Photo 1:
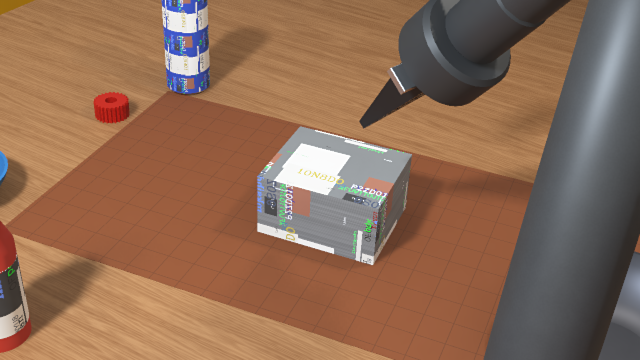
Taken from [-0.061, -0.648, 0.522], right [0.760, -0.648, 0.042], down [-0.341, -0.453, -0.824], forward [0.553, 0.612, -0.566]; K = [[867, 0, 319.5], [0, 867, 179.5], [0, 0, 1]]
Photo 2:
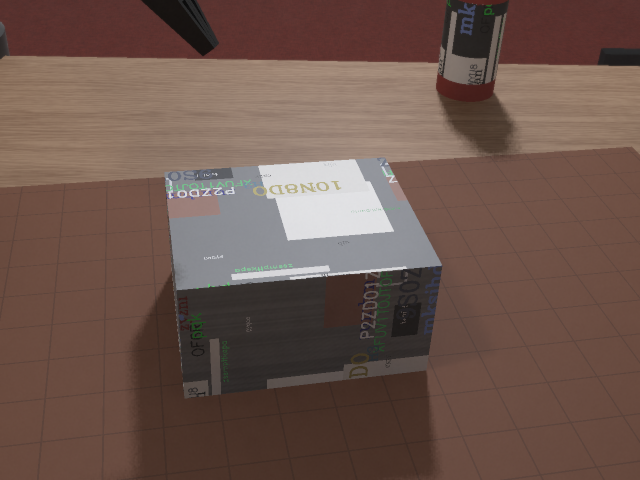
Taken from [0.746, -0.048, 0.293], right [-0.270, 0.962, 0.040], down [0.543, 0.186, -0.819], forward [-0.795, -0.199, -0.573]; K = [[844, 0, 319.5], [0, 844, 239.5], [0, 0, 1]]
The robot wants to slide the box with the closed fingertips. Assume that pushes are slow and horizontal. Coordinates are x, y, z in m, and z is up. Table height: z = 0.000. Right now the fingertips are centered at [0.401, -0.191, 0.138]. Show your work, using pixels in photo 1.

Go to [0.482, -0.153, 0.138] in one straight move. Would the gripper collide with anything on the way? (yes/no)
Path of the gripper's tip: [363, 123] to [399, 80]
Height above the table: 0.138 m to 0.138 m
Nothing is in the way.
Answer: no
